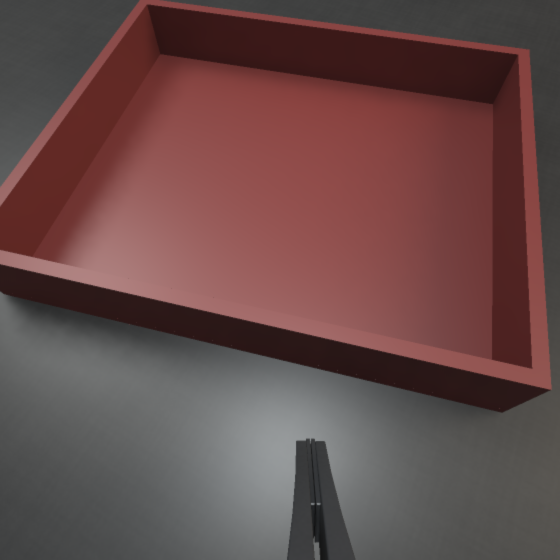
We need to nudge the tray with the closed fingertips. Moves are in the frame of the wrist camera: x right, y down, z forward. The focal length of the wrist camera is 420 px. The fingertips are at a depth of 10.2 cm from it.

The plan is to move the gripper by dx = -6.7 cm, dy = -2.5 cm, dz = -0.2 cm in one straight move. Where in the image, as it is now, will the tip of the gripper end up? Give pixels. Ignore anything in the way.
(31, 354)

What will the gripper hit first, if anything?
Nothing
